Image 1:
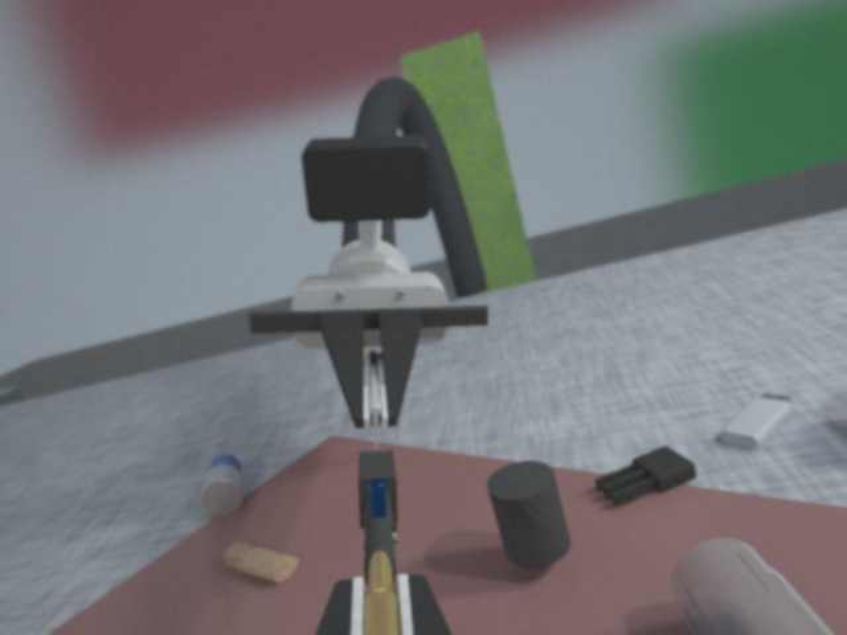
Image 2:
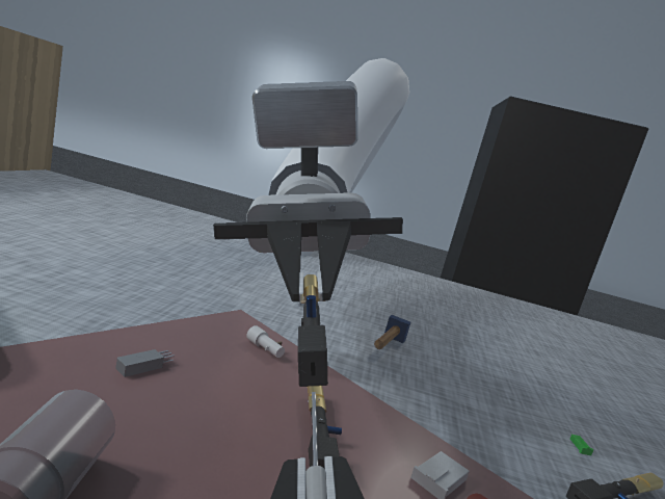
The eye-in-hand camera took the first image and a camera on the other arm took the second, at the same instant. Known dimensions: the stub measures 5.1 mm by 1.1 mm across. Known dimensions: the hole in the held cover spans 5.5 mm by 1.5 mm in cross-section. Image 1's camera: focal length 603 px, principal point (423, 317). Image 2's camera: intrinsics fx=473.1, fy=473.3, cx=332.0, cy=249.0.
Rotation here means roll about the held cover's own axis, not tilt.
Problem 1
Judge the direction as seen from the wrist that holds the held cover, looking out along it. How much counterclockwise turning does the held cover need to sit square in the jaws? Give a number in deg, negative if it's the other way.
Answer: 0
